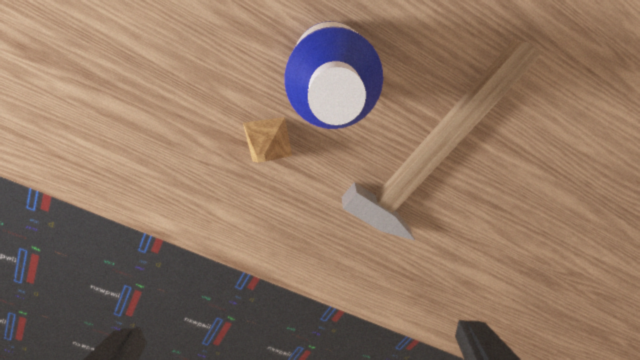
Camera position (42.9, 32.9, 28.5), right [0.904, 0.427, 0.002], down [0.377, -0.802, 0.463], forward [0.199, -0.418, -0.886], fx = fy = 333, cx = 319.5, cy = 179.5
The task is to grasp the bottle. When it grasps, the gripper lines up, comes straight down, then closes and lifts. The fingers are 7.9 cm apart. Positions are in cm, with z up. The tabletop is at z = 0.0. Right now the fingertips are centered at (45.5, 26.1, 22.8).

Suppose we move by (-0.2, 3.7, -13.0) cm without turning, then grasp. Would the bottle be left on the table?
No.
